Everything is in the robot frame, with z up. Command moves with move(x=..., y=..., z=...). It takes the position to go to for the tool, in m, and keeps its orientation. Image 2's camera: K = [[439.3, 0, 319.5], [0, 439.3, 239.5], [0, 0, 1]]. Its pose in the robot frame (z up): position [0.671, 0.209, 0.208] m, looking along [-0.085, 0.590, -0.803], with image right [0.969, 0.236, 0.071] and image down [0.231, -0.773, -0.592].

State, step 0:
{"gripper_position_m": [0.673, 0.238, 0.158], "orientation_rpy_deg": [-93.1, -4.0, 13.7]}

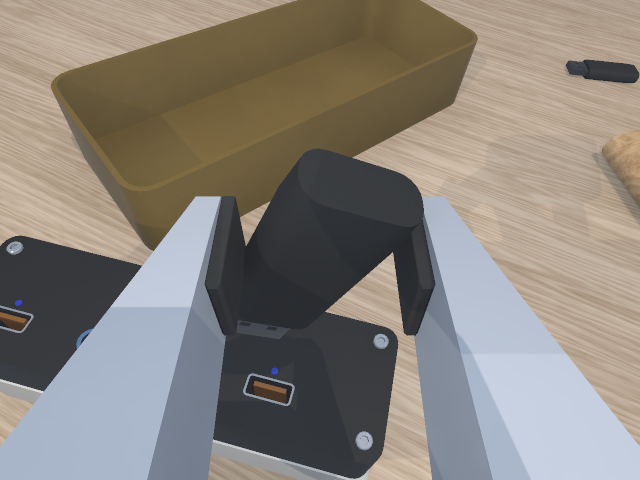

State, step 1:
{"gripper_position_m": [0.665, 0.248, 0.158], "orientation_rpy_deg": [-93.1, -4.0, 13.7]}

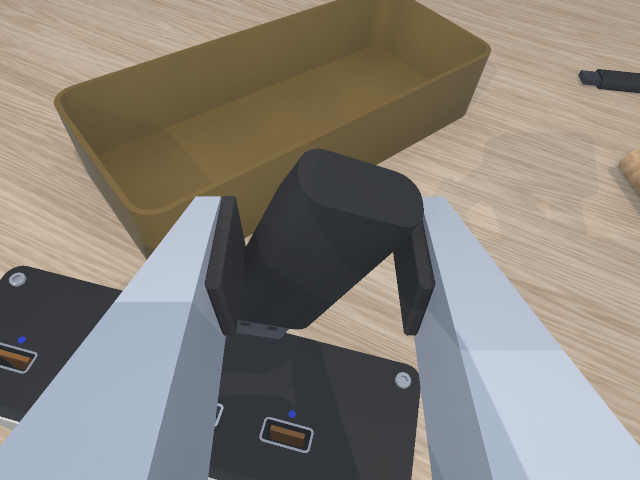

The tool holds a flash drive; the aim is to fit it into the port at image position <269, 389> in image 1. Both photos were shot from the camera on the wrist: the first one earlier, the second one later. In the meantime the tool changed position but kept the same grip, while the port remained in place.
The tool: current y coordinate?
0.248 m

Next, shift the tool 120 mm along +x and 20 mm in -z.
move(x=0.785, y=0.248, z=0.138)

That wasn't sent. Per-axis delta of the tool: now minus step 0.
[-0.008, 0.010, 0.000]

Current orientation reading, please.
[-93.1, -4.0, 13.7]
